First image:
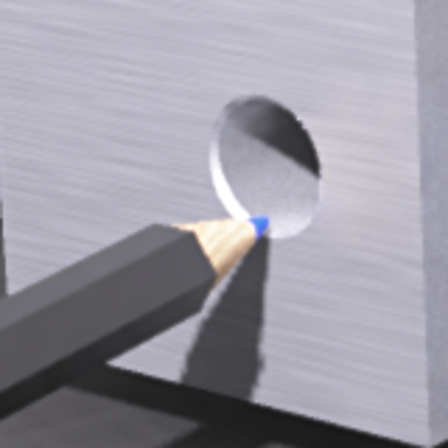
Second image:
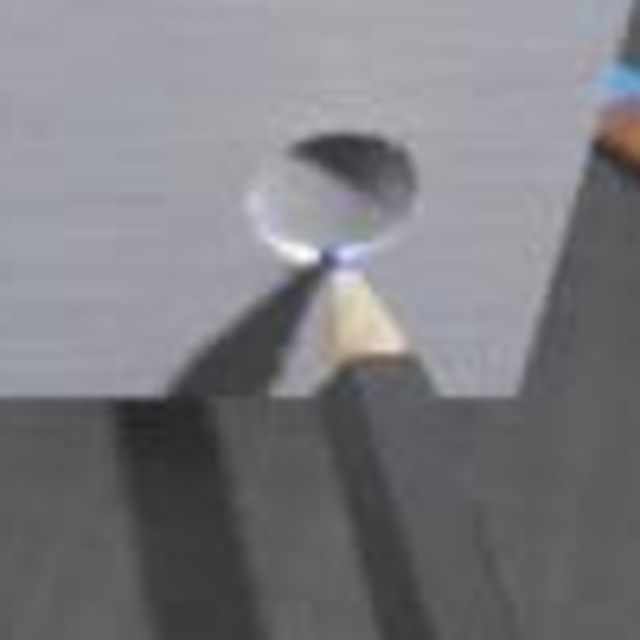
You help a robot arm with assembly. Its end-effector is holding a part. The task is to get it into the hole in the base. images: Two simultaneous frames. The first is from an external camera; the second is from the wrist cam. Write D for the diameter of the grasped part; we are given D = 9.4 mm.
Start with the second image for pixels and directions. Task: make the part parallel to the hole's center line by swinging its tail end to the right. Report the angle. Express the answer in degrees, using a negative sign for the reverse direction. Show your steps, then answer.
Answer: Leading end at (331, 250)
30 mm back along its center line: (426, 561)
If it were straight, that would be at (385, 556)
The difference has a component of 39.7 px to the right
At about 14.53 px/mm, that's 39.7 / 14.53 = 2.7 mm
Its tail end leans asin(2.7 / 30) = 5° that way, so its leading end points to the left
So: -5
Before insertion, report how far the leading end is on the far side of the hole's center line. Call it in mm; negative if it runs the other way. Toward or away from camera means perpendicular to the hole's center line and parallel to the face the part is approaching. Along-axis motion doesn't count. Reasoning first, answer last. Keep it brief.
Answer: The second image: leading end at (331, 250), hole at (336, 198)
The first image: leading end at (265, 221), hole at (265, 166)
Let g be the gap along the axis, d the offset away from the second image's camera, and s the offset to the right in the second image
s ≈ -1.1 mm
In the second image it looks 4.2 mm out along the axis: 0.7 g + 0.71 d = 4.2
In the first image it looks 5.0 mm across the axis (down is positive): 0.98 d + 0.18 s = 5.0
Solving: g = 0.6 mm, d = 5.3 mm
So: +5.3
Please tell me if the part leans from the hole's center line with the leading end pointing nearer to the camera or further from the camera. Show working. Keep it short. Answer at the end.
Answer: Leading end at (331, 250)
30 mm back along its center line: (426, 561)
If it were straight, that would be at (385, 556)
The difference has a component of 12.2 px further from the camera
At about 8.16 px/mm, that's 12.2 / 8.16 = 1.5 mm
Its tail end leans asin(1.5 / 30) = 3° that way, so its leading end points nearer to the camera
So: nearer
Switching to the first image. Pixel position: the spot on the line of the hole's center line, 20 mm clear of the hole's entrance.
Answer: (123, 220)
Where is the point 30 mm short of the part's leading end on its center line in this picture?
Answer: (73, 321)
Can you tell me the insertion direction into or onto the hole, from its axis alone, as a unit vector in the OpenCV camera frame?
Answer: [0.62, -0.25, 0.74]
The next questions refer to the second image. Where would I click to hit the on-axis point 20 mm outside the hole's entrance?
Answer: (371, 389)
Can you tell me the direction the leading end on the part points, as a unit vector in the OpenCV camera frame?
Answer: [-0.10, -0.70, 0.71]
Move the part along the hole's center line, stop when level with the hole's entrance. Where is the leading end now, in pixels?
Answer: (331, 245)
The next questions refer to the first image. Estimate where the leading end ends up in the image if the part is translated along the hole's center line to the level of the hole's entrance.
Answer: (269, 220)
